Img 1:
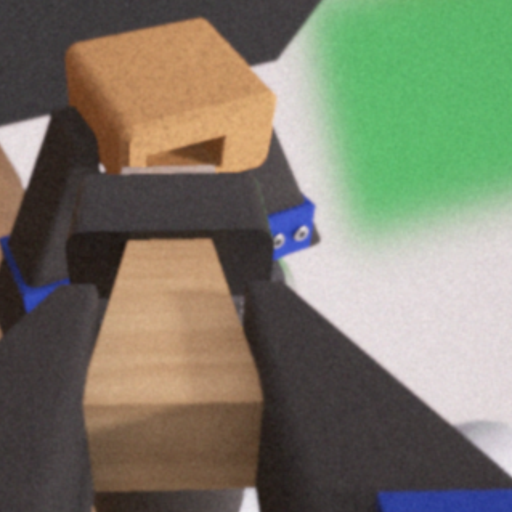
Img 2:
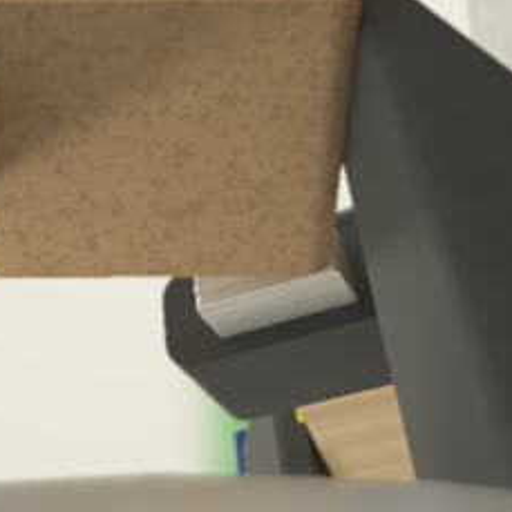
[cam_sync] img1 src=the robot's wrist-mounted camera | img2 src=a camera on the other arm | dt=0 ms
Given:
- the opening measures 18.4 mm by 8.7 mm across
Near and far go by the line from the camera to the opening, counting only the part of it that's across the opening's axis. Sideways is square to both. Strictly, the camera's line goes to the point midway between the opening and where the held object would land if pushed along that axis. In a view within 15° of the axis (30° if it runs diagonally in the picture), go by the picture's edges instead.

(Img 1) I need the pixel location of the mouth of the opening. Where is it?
(184, 162)

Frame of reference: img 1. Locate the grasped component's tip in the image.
(168, 184)

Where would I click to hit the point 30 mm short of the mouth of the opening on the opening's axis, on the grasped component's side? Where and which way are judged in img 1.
(254, 259)

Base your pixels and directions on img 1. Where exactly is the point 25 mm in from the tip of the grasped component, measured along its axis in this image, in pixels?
(169, 253)

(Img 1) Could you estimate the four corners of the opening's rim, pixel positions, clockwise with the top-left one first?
(145, 157), (224, 136), (220, 167), (145, 189)

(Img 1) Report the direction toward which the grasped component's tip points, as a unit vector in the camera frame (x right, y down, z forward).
[-0.01, -0.58, 0.81]

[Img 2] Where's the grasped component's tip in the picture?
(259, 259)

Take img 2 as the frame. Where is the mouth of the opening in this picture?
(192, 228)

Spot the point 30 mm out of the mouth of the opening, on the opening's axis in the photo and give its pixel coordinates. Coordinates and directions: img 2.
(189, 406)

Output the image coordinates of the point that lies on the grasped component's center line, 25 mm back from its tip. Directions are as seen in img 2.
(322, 341)

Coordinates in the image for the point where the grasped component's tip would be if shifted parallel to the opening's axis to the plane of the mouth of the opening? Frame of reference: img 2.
(263, 199)

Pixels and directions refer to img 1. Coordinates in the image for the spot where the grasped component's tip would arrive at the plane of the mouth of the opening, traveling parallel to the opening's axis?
(149, 155)

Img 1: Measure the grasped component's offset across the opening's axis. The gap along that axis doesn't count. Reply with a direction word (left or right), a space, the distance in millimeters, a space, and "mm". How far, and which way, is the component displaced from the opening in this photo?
left 5.2 mm

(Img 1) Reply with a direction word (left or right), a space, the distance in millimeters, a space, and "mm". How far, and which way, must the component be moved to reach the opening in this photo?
right 5.2 mm

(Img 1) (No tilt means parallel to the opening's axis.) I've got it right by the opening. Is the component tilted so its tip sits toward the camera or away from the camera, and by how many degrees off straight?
Tip away from the camera, 26°

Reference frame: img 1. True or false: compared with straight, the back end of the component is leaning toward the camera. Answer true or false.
true

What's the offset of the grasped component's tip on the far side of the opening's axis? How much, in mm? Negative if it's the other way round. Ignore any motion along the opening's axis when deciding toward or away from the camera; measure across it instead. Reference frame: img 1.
-8.0

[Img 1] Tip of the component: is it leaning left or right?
Right.

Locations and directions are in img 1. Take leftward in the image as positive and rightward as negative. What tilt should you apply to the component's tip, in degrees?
14°

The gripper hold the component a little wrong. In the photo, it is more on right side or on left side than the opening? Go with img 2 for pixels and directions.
Right side

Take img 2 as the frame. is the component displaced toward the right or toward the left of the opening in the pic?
toward the right
